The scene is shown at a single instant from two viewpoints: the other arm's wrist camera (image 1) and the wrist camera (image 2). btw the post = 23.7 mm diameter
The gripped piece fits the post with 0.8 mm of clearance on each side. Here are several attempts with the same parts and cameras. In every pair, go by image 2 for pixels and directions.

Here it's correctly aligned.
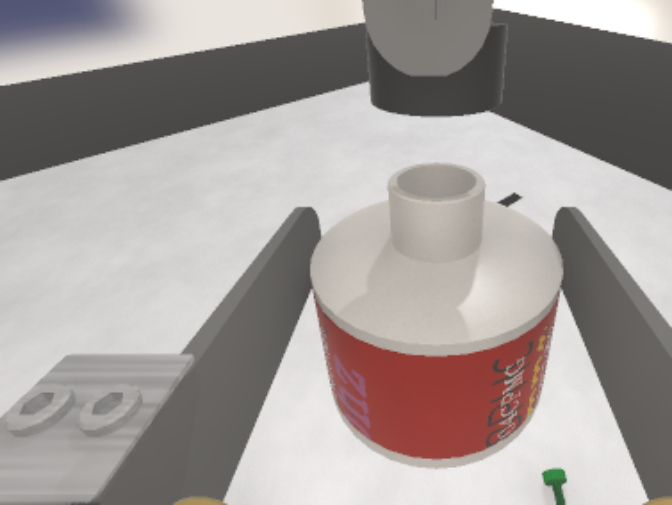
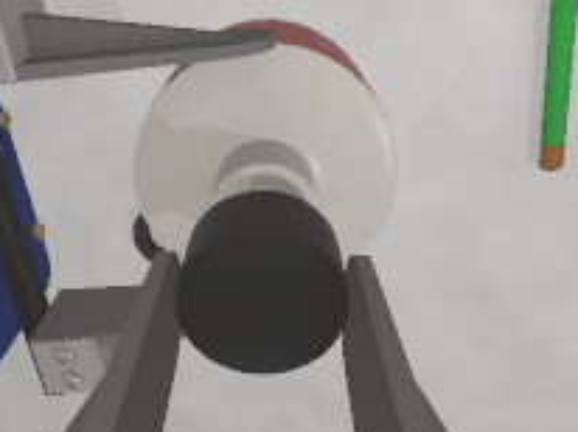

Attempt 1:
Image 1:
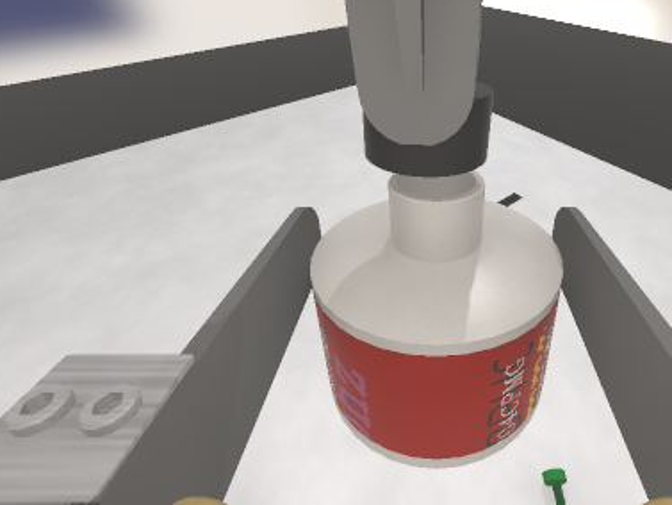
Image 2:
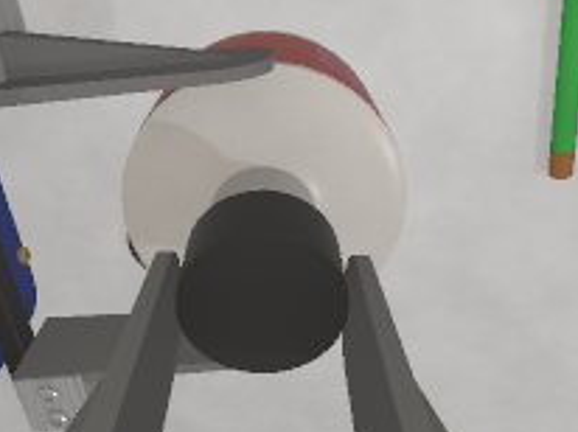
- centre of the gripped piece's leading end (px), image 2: [262, 258]
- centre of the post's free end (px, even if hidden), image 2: [262, 252]

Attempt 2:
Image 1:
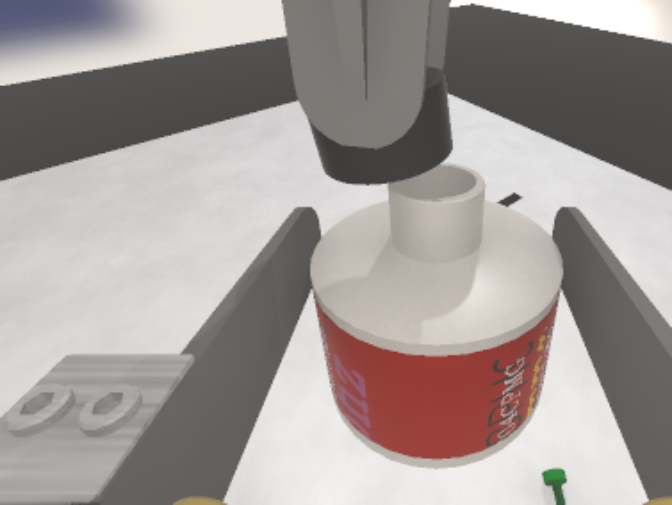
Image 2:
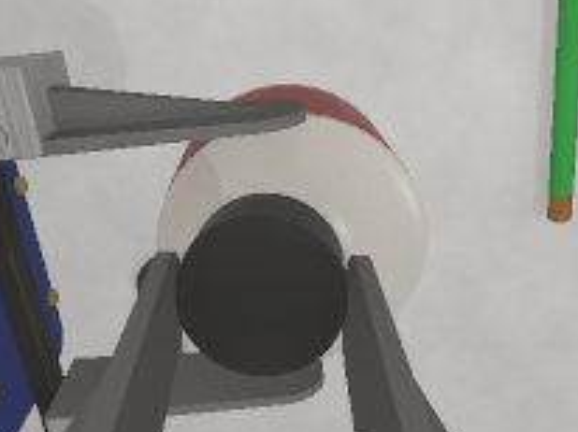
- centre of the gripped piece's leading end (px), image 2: [267, 266]
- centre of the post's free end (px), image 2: [295, 291]

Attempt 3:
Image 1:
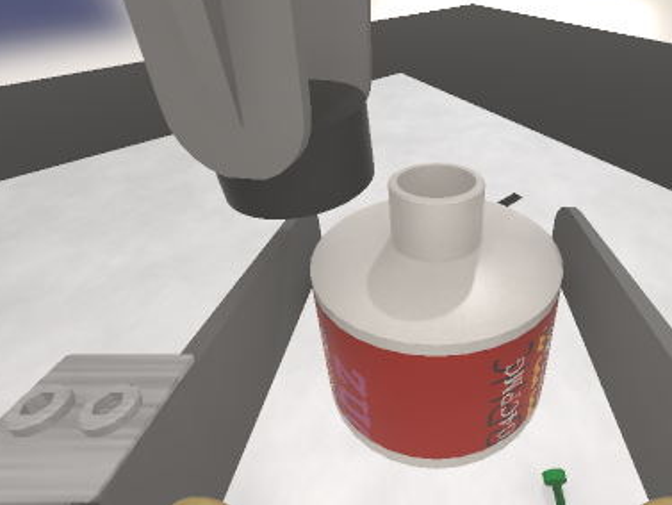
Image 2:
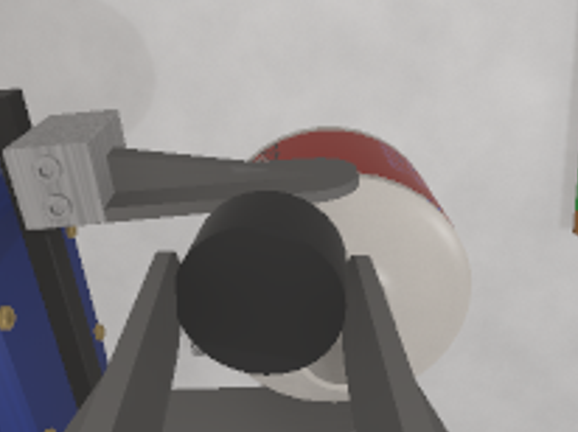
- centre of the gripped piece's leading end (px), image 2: [269, 261]
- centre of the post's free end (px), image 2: [346, 349]
